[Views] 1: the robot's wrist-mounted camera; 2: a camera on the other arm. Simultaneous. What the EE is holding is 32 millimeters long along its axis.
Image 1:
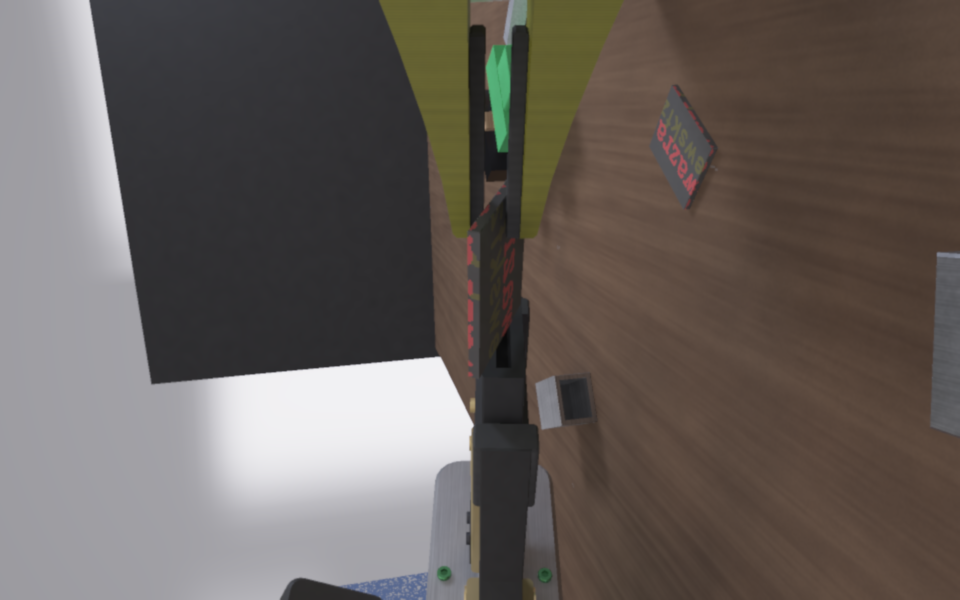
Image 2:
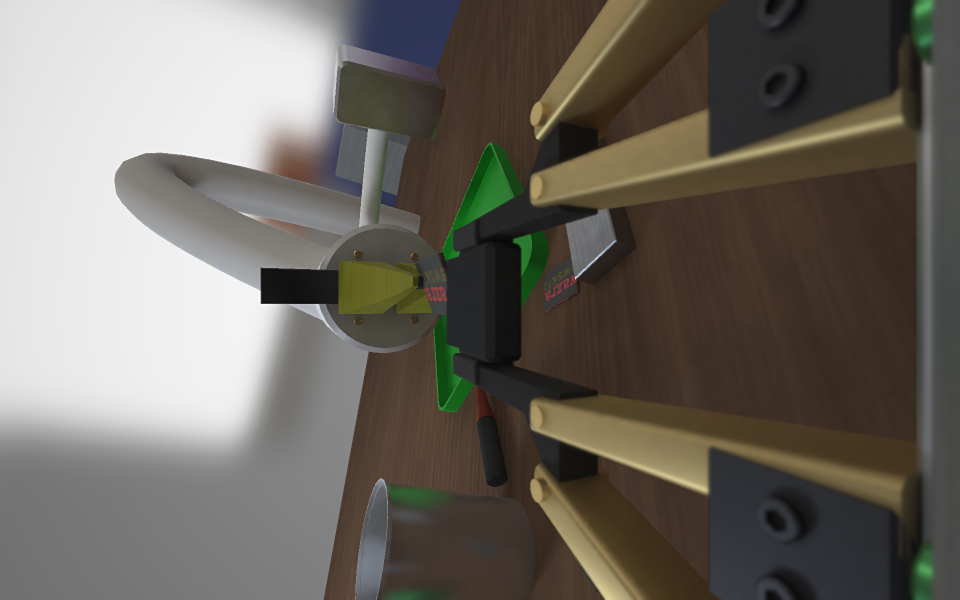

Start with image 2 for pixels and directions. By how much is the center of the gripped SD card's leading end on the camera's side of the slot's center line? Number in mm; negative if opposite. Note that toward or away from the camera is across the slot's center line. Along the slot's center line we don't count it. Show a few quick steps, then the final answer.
Image 2: leading end at (451, 284), slot at (457, 302)
Image 1: leading end at (496, 338), slot at (502, 326)
Let g be the gap along the axis, d the offset away from image 2's camera, and s the offset downward in image 2
s ≈ -6.6 mm
In image 2 it looks 2.2 mm out along the axis: 0.36 g - 0.93 d - 0.06 s = 2.2
In image 1 it looks -2.5 mm out along the axis: 0.76 g - 0.02 d + 0.65 s = -2.5
Solving: g = 2.3 mm, d = -1.0 mm
Final answer: 1.0
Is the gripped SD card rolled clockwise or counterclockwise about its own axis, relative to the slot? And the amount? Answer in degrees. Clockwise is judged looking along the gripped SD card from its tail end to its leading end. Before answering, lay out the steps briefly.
Across its leading end, its midline runs from (440, 252) to (462, 315)
Matched to the slot, that would run from (451, 251) to (451, 317)
So it's rolled about 21° clockwise
Final answer: clockwise, 21°
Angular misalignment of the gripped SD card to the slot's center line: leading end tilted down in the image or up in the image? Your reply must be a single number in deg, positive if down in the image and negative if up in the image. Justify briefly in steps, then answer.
Leading end at (451, 284)
30 mm back along its center line: (427, 287)
If it were straight, that would be at (427, 287)
The difference has a component of 0.0 px down in the image
At about 2.34 px/mm, that's 0.0 / 2.34 = 0.0 mm
Its tail end leans asin(0.0 / 30) = 0° that way
Final answer: 0
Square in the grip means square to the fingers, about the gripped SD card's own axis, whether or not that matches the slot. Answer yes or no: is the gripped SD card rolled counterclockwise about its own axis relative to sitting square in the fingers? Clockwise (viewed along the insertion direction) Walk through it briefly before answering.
Across its leading end, its midline runs from (440, 252) to (462, 315)
Square in the fingers, that would run from (451, 251) to (451, 317)
So it's rolled about 21° clockwise
Final answer: no
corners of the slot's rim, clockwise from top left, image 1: (495, 289), (508, 289), (511, 368), (495, 368)
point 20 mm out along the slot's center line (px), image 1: (505, 245)
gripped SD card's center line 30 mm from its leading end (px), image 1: (499, 206)
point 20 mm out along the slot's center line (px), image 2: (439, 302)
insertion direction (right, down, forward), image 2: [0.41, 0.00, -0.91]
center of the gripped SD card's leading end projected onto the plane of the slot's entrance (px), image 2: (453, 284)
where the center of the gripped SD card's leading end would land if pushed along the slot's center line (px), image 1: (496, 347)
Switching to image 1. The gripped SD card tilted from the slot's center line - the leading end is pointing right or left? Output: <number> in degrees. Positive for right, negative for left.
0
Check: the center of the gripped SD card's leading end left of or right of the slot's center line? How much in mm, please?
left, 1.2 mm
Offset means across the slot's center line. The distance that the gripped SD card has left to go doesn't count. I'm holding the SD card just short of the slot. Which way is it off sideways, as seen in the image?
Left.
